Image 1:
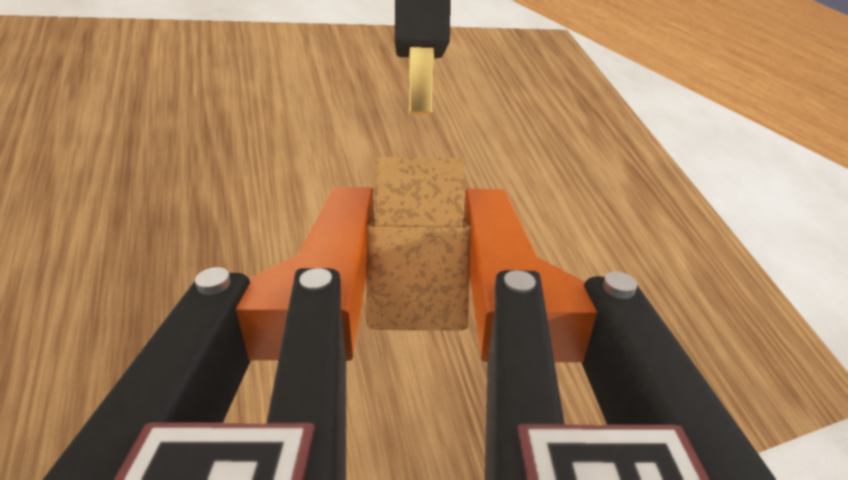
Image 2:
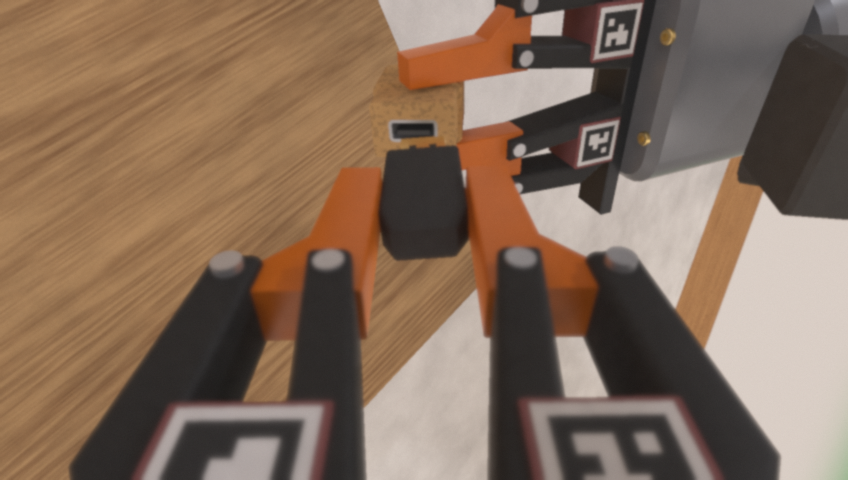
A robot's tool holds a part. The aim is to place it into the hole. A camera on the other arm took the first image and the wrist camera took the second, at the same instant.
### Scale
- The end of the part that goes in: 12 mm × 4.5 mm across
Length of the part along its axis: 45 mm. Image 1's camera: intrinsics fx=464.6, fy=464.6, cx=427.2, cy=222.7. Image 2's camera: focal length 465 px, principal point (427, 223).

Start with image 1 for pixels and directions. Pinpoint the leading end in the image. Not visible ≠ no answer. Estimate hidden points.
(420, 113)
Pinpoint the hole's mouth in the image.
(419, 160)
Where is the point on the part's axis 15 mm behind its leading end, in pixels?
(421, 35)
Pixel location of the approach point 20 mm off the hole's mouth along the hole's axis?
(420, 64)
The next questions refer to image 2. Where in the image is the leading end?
(423, 144)
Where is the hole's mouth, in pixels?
(413, 131)
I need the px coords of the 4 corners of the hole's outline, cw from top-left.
(391, 123), (434, 122), (434, 138), (392, 138)
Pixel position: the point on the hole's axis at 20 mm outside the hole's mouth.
(403, 162)
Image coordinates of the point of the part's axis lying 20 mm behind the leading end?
(423, 180)
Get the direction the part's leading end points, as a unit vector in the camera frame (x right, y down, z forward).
[-0.01, -0.56, 0.83]
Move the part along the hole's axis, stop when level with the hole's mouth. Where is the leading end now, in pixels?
(426, 131)
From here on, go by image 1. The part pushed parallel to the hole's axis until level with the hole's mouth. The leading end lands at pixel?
(419, 159)
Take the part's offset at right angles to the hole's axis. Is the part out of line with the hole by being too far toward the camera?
Yes
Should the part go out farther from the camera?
Yes
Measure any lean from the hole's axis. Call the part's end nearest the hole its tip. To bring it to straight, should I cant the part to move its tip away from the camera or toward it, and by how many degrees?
Tip toward the camera, 6.4°
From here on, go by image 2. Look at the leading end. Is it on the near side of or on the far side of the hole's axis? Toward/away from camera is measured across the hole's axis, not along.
near side
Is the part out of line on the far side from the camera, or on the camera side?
On the camera side, 1.2 mm.
